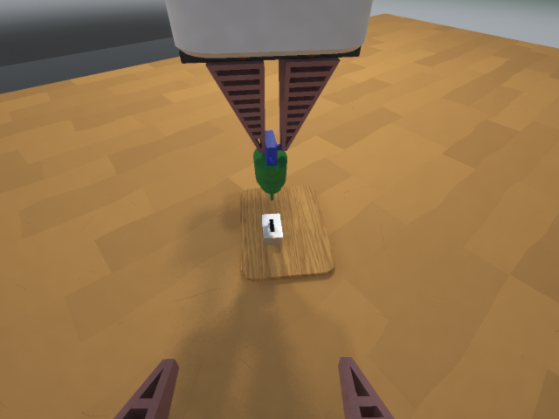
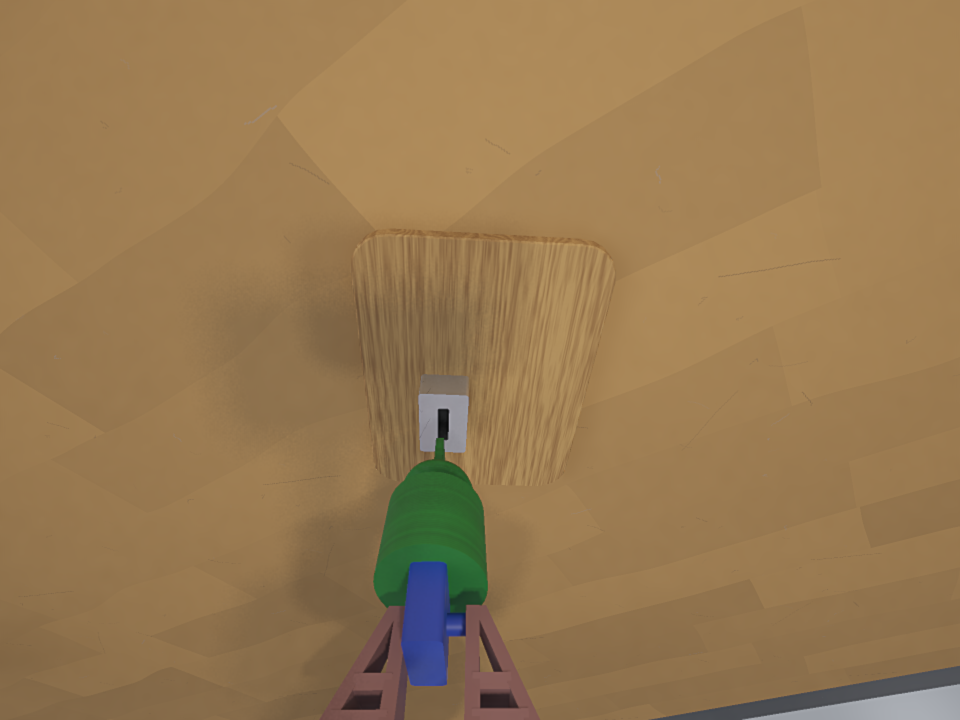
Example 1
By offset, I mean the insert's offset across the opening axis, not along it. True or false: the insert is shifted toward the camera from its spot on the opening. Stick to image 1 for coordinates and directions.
False
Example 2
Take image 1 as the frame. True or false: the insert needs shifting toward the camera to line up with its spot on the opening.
True
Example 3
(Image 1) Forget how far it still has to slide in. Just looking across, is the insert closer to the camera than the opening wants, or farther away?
farther away
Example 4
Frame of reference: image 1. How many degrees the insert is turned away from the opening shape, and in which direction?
3° counterclockwise
